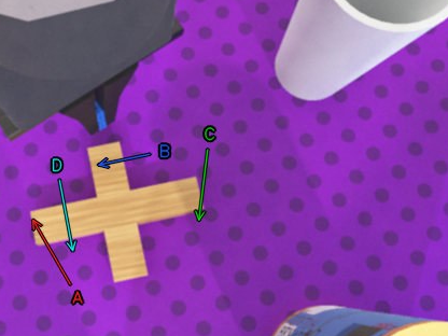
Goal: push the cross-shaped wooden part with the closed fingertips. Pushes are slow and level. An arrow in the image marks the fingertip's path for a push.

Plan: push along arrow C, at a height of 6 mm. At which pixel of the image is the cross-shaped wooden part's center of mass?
(117, 211)

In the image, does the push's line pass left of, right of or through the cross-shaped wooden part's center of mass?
Right of it

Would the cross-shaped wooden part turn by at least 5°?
Yes.
